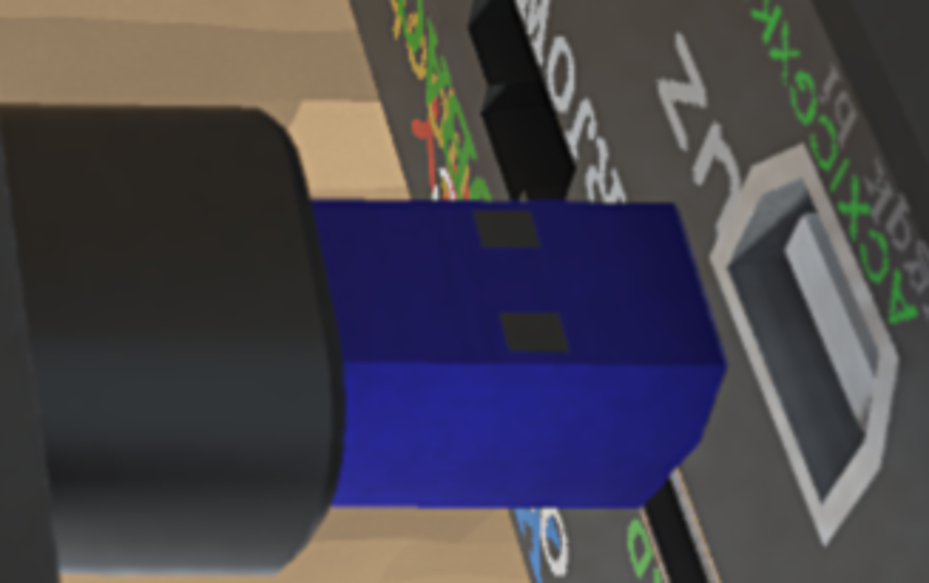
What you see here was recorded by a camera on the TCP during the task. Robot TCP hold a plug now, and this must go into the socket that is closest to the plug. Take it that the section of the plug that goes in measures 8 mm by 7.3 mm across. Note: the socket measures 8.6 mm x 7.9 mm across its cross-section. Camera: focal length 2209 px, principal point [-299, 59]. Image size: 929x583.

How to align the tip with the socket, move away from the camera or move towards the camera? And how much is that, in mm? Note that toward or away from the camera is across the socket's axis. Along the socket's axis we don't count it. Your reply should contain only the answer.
towards, 0.6 mm

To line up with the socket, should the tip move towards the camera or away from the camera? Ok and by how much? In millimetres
towards, 0.6 mm

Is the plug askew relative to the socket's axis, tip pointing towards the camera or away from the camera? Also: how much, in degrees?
away, 8.1 degrees

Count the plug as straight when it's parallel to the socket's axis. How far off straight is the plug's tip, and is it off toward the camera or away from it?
8.1°, away from the camera
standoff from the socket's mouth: 4.2 mm
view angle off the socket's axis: 68.7 degrees
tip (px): [658, 340]
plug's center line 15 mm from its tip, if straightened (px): [176, 405]
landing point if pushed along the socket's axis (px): [796, 322]

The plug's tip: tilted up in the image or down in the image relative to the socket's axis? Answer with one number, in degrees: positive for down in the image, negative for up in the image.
+7.9

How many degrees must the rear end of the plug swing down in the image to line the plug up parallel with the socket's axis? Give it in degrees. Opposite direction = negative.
+7.9
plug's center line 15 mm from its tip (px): [182, 336]
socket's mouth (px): [806, 325]
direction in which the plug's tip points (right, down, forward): [1.00, 0.01, 0.05]
